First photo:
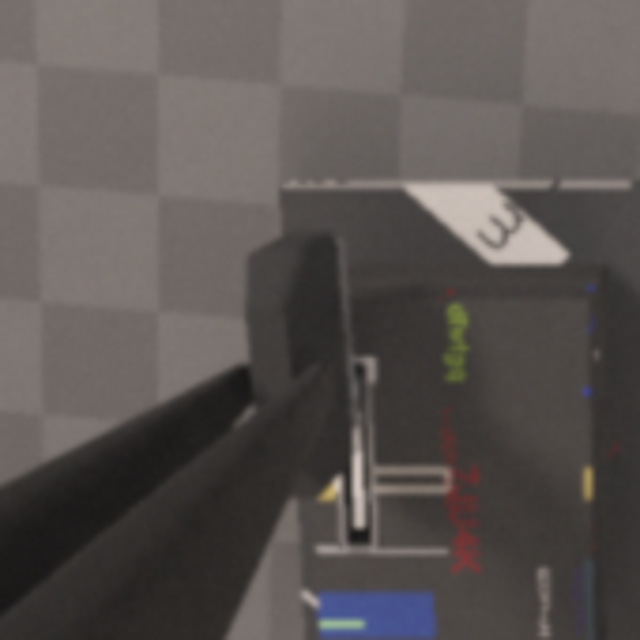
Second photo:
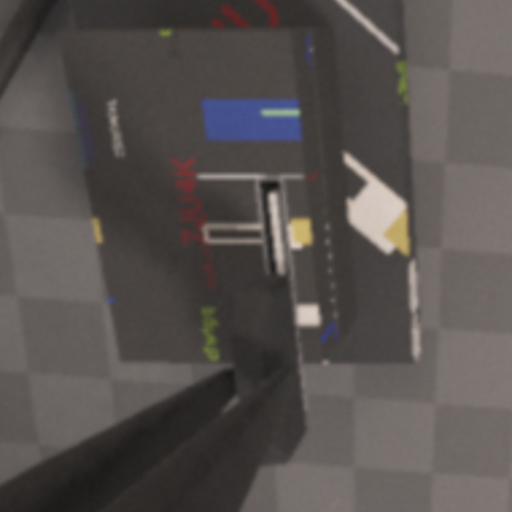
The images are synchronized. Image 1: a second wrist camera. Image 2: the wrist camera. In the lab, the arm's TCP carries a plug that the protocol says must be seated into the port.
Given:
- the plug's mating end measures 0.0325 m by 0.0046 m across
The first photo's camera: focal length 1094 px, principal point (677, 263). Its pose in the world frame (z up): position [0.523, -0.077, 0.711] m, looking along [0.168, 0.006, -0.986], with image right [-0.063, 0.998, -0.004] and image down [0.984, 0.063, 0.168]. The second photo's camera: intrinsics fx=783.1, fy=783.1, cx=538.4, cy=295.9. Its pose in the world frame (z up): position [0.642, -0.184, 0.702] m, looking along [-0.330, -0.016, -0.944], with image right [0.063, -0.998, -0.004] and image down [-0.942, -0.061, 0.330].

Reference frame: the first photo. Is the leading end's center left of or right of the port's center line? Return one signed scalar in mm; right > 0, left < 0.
-1.2

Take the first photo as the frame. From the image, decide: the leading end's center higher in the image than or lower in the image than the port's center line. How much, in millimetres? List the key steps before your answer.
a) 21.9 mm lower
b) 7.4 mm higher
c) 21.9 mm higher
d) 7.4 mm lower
Leading end at (338, 334), port at (355, 456)
Gap along the axis ≈ 2.0 mm
Pushed straight in, it lands at (341, 331)
Its miss has a component of 125.2 px up in the image
Scale that way ≈ 5.72 px/mm
Offset = 125.2 / 5.72 = 21.9 mm
So: c

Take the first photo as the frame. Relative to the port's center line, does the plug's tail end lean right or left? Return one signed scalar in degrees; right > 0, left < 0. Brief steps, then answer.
Leading end at (338, 334)
20 mm back along its center line: (292, 373)
If it were straight, that would be at (296, 365)
The difference has a component of 4.0 px left
At about 6.77 px/mm, that's 4.0 / 6.77 = 0.6 mm
Its tail end leans asin(0.6 / 20) = 2° that way, so its leading end points right
So: -2

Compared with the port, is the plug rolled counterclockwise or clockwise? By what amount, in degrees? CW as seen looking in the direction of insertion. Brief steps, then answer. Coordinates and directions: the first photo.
Across its leading end, its midline runs from (329, 238) to (346, 427)
Matched to the port, that would run from (331, 238) to (344, 426)
So it's rolled about 1° counterclockwise
So: counterclockwise, 1 degree
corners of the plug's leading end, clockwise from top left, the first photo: (316, 238), (343, 238), (359, 426), (332, 427)
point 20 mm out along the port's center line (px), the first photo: (316, 501)
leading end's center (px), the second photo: (290, 345)
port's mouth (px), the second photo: (277, 251)
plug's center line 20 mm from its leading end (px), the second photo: (263, 377)
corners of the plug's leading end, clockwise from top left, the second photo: (272, 277), (293, 276), (307, 409), (287, 410)
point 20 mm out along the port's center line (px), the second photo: (245, 279)
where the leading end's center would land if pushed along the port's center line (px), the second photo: (293, 341)
